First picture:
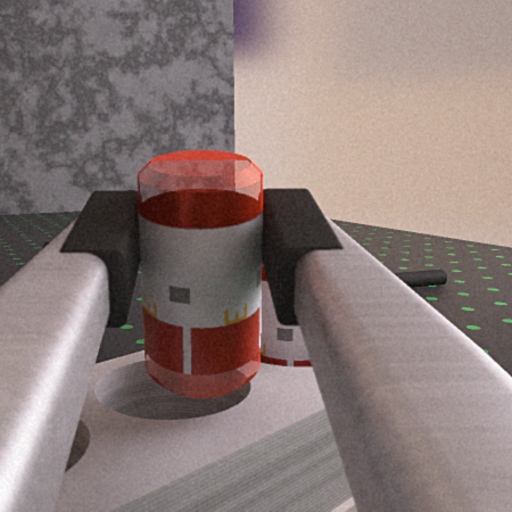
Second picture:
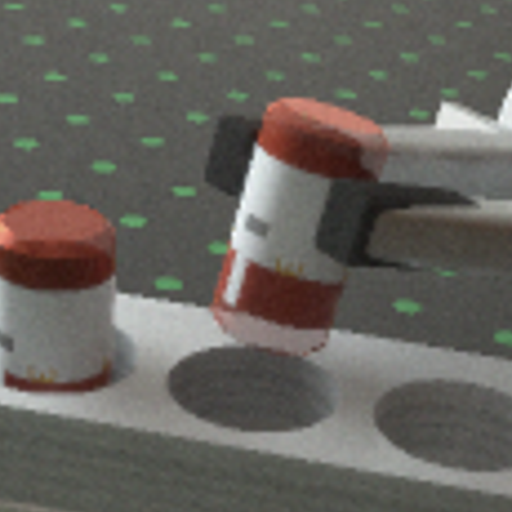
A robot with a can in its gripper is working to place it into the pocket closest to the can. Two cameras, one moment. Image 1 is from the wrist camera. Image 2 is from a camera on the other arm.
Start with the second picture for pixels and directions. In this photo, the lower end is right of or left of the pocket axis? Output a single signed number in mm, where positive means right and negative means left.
1.2
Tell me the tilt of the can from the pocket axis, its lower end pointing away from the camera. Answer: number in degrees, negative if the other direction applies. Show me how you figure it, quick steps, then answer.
If it were straight, the can would be seen about 63° from end-on
It's seen about 72° from end-on
Its back end leans 72 - 63 = 9° away from the camera, so its lower end points towards the camera
=> -9
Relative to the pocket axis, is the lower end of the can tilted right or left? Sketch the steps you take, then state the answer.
Lower end at (266, 336)
30 mm back along its center line: (313, 177)
If it were straight, that would be at (282, 178)
The difference has a component of 31.7 px right
At about 5.79 px/mm, that's 31.7 / 5.79 = 5.5 mm
Its back end leans asin(5.5 / 30) = 11° that way, so its lower end points left
=> left
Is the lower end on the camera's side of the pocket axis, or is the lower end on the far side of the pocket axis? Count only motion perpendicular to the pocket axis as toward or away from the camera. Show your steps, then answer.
The second picture: lower end at (266, 336), pocket at (254, 386)
The first picture: lower end at (202, 368), pocket at (173, 384)
Let g be the gap along the axis, d the offset away from the second picture's camera, and s the offset to the right in the second picture
s ≈ 1.2 mm
In the second picture it looks 9.4 mm out along the axis: 0.87 g + 0.49 d = 9.4
In the first picture it looks 2.8 mm out along the axis: 0.93 g - 0.25 d - 0.27 s = 2.8
Solving: g = 5.8 mm, d = 8.9 mm
=> far side
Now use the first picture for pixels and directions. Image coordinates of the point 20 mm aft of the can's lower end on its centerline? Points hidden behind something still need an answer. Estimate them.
(201, 272)
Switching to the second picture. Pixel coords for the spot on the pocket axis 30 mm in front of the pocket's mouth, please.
(269, 231)
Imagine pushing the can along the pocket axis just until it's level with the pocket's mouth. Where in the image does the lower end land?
(263, 363)
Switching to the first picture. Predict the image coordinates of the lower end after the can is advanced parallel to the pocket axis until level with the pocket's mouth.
(202, 398)
